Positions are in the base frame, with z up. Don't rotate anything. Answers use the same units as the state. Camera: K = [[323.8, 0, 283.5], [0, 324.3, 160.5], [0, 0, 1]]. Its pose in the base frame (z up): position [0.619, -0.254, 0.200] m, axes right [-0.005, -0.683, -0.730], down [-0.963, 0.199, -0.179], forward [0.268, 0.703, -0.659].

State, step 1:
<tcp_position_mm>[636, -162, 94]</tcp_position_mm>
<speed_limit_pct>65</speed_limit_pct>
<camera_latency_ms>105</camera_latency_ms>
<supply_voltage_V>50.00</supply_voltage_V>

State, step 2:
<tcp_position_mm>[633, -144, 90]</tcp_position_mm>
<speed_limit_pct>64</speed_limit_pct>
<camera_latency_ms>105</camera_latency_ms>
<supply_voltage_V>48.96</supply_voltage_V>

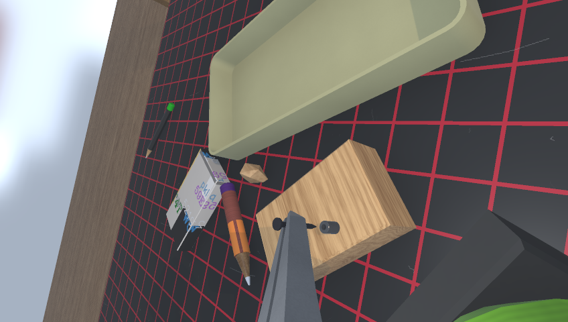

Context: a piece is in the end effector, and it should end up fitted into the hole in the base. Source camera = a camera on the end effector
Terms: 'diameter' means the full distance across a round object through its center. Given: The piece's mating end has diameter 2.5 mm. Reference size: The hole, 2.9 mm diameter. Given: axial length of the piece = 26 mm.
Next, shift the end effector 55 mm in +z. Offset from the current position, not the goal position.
[0, 0, 55]
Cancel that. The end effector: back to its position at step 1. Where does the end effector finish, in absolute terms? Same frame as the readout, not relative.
[636, -162, 94]
